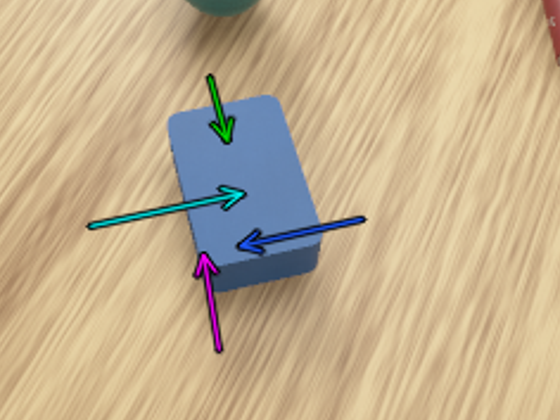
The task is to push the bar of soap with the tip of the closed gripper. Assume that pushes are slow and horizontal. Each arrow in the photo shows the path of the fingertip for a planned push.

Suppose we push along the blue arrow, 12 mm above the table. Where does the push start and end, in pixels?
From (362, 219) to (240, 245)

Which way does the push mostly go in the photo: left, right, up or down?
left

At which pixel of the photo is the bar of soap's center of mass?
(242, 192)

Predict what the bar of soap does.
It slides, and turns clockwise by about 45° (seen from above).
